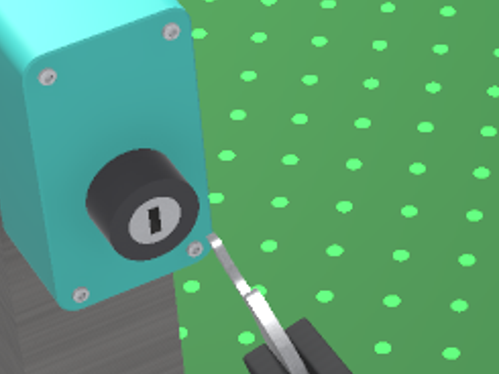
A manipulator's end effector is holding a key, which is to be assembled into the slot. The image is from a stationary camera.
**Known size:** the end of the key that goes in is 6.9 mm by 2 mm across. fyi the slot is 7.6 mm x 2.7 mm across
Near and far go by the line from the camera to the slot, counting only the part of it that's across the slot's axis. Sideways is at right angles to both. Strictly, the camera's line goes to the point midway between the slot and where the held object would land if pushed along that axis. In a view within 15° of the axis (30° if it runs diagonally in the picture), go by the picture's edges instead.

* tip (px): x=211, y=237
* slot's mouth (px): x=154, y=220
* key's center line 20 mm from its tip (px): x=247, y=294
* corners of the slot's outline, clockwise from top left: x=147, y=209, x=158, y=205, x=161, y=230, x=150, y=234
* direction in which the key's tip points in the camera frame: [-0.43, -0.64, 0.64]
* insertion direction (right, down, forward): [-0.52, -0.61, 0.61]
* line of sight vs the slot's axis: 46.0°
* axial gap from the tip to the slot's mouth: 29.2 mm
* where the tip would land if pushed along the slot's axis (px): x=150, y=162
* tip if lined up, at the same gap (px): x=214, y=295
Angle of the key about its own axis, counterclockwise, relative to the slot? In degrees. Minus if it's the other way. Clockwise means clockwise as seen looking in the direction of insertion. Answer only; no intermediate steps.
+14.7
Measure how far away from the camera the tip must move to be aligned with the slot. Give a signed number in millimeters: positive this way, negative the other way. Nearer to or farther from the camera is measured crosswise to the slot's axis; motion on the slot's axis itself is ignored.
+15.3
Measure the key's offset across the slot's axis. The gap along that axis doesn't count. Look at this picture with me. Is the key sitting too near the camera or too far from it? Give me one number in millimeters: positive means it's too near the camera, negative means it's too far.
+15.3 mm
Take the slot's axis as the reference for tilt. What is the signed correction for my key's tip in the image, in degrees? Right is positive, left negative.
-5.1°
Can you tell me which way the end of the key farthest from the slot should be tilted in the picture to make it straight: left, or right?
Right
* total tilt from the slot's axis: 5.5°
